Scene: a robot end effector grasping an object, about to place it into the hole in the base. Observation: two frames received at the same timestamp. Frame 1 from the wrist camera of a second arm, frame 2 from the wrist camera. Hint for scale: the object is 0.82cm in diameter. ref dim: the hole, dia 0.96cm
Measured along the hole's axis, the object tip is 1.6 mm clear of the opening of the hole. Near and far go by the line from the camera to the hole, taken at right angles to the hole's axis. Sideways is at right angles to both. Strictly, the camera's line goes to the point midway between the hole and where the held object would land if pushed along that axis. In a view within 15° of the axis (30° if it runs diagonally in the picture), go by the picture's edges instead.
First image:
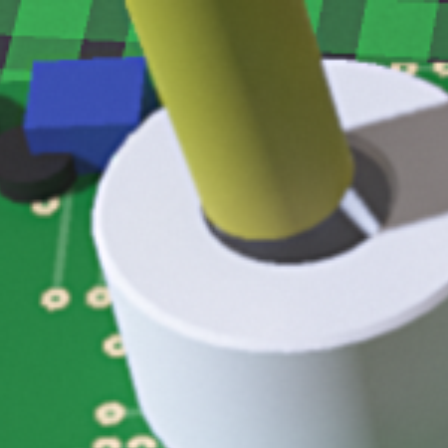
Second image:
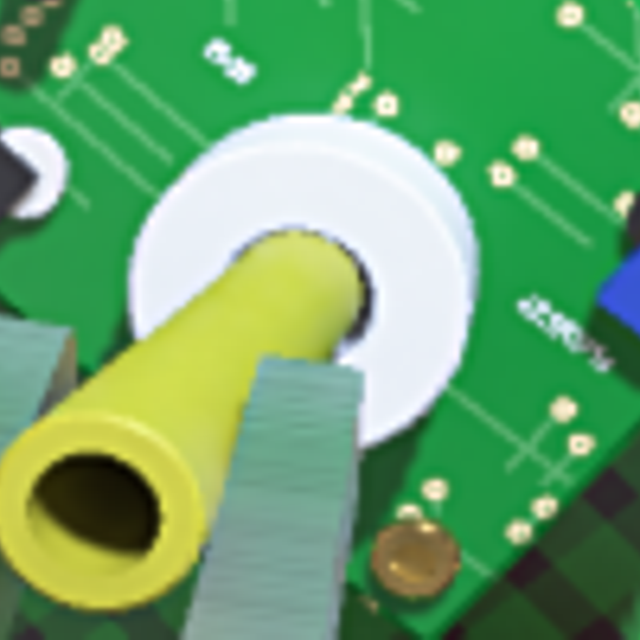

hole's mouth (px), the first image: [299, 194]
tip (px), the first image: [276, 179]
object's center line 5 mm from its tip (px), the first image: [251, 106]
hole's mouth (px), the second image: [296, 303]
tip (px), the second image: [296, 293]
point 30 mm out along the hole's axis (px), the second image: [229, 430]
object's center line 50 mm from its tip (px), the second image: [178, 423]
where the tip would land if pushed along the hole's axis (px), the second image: [299, 287]
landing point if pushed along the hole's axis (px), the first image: [281, 203]
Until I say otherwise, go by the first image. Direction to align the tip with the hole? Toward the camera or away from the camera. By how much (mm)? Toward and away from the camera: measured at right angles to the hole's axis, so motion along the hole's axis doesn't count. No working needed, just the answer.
away, 0.4 mm
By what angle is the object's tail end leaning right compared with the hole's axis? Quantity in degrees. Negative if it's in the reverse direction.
-5.8
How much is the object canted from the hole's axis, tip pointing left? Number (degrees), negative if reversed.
-5.8
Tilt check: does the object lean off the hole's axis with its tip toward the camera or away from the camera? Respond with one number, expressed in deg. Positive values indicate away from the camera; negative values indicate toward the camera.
2.6
